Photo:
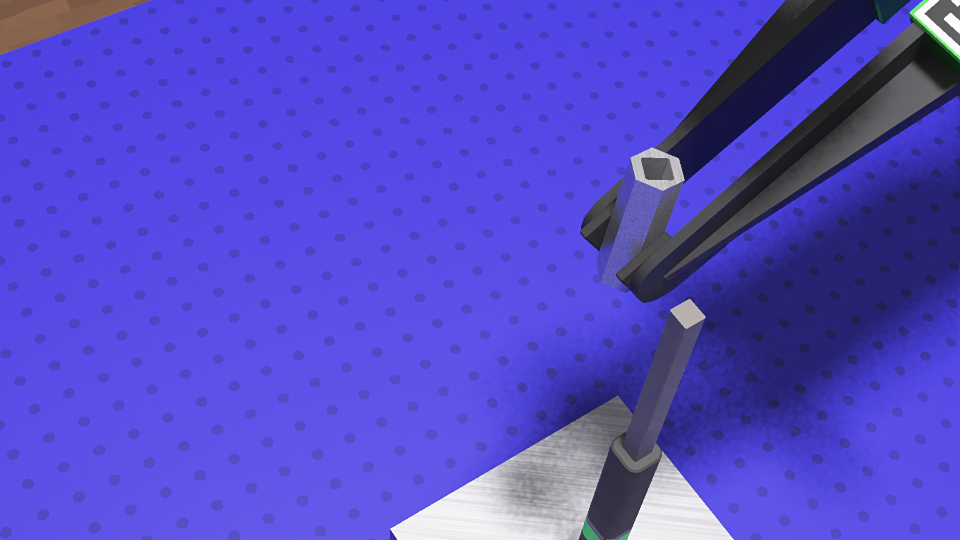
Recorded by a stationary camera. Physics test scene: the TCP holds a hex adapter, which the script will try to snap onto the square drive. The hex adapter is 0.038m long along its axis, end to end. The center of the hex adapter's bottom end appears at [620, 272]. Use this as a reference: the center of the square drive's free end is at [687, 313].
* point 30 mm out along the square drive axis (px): [714, 242]
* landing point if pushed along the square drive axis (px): [619, 274]
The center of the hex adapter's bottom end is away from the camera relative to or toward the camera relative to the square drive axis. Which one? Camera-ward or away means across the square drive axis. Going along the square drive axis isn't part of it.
away
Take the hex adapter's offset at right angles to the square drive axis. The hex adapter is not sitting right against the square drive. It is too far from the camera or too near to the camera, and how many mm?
Too far from the camera, by 4.8 mm.
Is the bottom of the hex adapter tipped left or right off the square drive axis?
left
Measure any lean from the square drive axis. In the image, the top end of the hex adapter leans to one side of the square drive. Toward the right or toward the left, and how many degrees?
Toward the right, 2.0°
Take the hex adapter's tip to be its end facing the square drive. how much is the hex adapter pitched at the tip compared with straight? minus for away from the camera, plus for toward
+5.8°
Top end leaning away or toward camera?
away
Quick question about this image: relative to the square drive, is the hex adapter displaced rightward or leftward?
It's displaced leftward.
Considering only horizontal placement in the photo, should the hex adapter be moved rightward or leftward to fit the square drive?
It should be moved rightward.
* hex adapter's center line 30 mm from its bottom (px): [649, 191]
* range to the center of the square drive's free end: 34.9 cm
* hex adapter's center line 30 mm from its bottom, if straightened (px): [641, 199]
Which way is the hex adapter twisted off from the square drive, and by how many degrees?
Clockwise, 28.3°
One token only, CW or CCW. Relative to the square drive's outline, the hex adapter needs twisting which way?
CCW
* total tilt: 6.1 degrees
